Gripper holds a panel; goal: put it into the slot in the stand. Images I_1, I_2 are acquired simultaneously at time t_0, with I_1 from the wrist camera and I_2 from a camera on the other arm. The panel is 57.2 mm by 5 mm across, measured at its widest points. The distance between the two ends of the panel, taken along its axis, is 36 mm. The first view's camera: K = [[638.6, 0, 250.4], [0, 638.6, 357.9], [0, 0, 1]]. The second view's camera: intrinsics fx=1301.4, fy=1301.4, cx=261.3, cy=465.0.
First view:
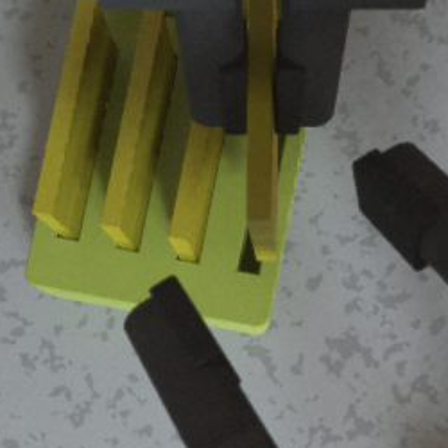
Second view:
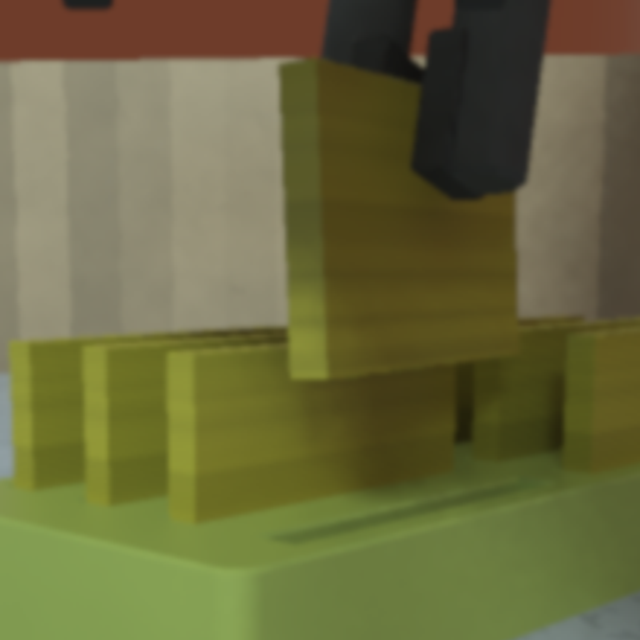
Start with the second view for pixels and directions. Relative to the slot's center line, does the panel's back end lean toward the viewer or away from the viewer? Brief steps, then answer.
If it were straight, the panel would be seen about 85° from end-on
It's seen about 87° from end-on
Its back end leans 87 - 85 = 2° away from the viewer, so its lower end points toward the viewer
So: away

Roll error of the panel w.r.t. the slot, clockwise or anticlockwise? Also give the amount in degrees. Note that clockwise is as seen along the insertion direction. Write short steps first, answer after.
Across its lower end, its midline runs from (402, 366) to (436, 365)
Matched to the slot, that would run from (404, 365) to (434, 365)
So it's rolled about 11° anticlockwise
So: anticlockwise, 11 degrees

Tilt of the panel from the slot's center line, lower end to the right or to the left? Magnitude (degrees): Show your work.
Lower end at (419, 365)
30 mm back along its center line: (412, 138)
If it were straight, that would be at (423, 137)
The difference has a component of 10.1 px to the left
At about 7.65 px/mm, that's 10.1 / 7.65 = 1.3 mm
Its back end leans asin(1.3 / 30) = 2° that way, so its lower end points to the right
So: right, 2 degrees
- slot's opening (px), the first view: (267, 172)
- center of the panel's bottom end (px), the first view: (267, 150)
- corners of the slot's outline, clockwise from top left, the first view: (275, 72), (296, 76), (258, 273), (236, 269)
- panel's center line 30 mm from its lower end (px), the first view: (261, 94)
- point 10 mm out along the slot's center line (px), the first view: (267, 159)
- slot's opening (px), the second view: (421, 506)
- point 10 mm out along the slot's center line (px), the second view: (422, 434)
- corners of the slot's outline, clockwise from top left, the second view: (257, 535), (518, 477), (553, 482), (295, 543)
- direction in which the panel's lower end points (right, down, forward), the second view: [0.04, 0.99, 0.12]
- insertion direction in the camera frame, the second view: [0.00, 0.99, 0.16]
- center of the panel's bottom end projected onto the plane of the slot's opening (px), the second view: (416, 507)
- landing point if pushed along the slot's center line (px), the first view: (266, 176)
